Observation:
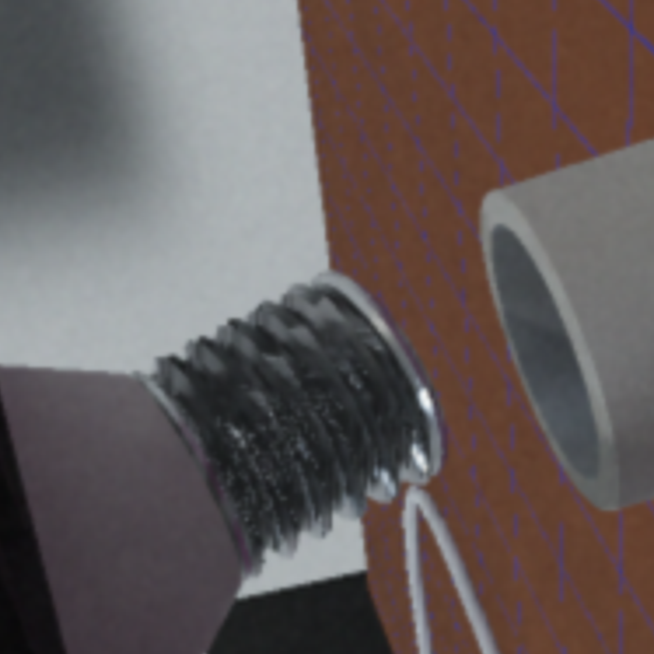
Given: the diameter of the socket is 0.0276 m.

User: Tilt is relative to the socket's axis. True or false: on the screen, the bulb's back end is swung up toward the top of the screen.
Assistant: False

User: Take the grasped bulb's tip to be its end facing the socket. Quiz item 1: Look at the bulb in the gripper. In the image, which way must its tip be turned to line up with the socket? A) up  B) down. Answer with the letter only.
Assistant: B

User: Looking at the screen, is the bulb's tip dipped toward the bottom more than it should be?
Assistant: No

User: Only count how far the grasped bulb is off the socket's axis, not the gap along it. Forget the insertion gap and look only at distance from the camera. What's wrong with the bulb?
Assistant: Too far from the camera.

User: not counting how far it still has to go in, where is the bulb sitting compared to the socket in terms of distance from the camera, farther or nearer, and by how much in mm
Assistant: farther, 9.1 mm

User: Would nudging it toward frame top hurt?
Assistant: Yes

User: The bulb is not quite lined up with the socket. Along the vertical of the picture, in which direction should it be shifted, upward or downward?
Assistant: Downward

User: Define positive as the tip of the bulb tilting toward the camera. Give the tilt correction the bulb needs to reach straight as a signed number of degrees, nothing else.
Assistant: 13.7

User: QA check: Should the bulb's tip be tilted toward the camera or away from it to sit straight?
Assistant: The tip should be tilted 13.7° toward the camera.

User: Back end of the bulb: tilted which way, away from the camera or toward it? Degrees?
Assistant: Toward the camera, 13.7°
